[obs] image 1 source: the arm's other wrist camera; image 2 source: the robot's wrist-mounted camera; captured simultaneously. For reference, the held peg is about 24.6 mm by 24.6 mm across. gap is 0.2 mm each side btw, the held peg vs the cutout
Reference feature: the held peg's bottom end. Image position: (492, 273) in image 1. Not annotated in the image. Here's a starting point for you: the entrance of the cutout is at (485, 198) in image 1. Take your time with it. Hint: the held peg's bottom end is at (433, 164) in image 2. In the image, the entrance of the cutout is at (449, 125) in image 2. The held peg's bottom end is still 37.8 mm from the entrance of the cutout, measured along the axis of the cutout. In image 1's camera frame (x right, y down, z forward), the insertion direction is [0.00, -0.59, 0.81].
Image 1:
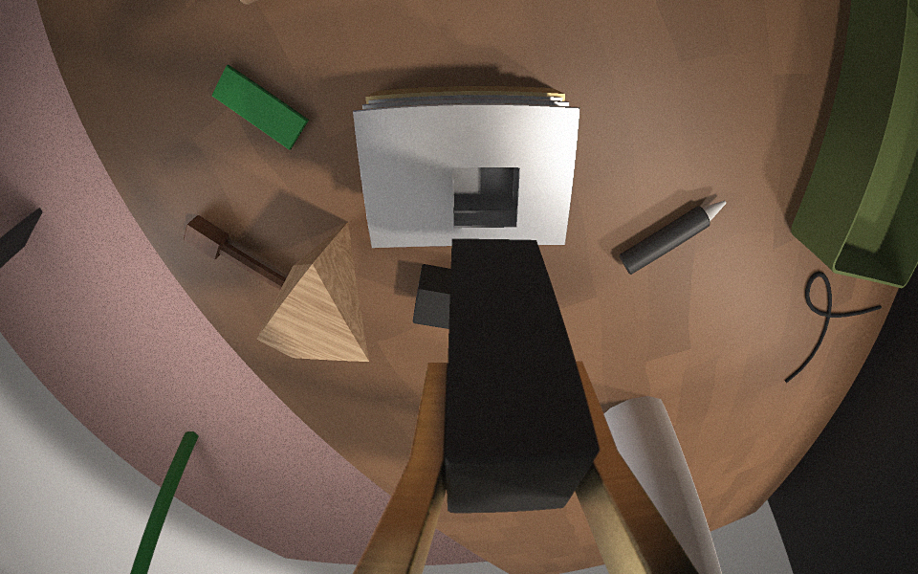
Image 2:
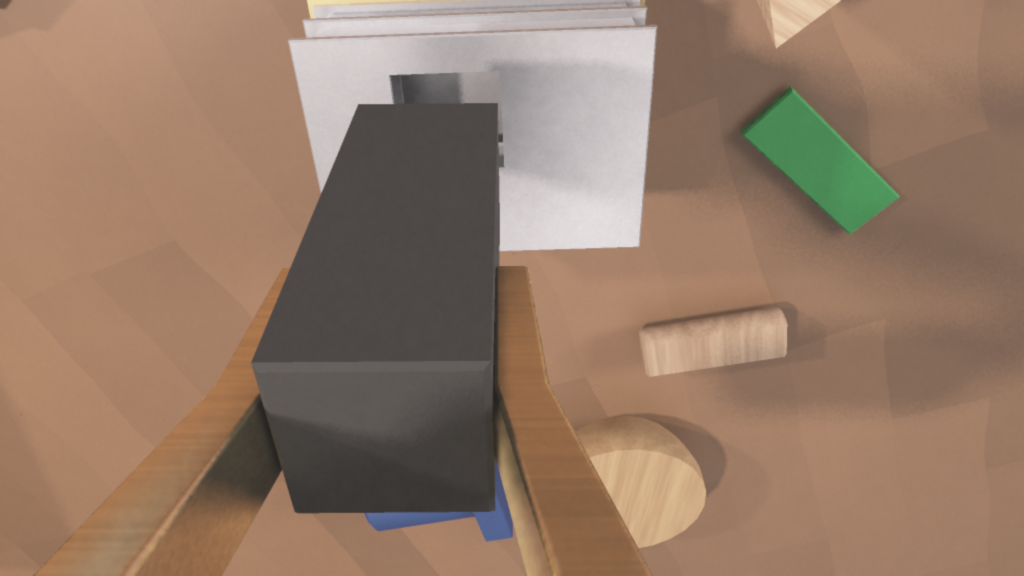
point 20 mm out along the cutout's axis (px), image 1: (489, 221)
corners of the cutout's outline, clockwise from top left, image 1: (452, 167), (520, 167), (516, 227), (453, 228)
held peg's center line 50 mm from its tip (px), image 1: (507, 408)
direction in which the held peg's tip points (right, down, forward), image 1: [0.00, -0.59, 0.81]
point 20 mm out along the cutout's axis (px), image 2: (443, 164)
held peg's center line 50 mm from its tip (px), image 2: (402, 338)
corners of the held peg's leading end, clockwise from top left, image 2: (363, 106), (493, 105), (496, 217), (378, 218)
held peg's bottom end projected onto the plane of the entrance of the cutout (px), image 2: (446, 88)
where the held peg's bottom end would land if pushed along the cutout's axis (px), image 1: (485, 219)
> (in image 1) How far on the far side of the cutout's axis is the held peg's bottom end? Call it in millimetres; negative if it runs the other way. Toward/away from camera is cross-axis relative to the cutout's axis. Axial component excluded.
+9
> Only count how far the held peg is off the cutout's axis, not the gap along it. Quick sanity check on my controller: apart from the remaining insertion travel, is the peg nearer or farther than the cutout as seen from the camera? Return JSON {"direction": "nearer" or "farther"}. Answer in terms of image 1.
{"direction": "farther"}
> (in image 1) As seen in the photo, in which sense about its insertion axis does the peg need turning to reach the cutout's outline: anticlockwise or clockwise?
anticlockwise
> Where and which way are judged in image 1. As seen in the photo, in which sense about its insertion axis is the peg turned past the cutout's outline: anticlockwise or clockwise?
clockwise
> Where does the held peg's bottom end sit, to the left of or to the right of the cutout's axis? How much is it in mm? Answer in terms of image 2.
left, 2 mm
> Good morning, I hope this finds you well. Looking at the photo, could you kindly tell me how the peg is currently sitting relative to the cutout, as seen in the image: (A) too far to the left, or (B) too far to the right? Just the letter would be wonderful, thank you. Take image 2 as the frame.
A
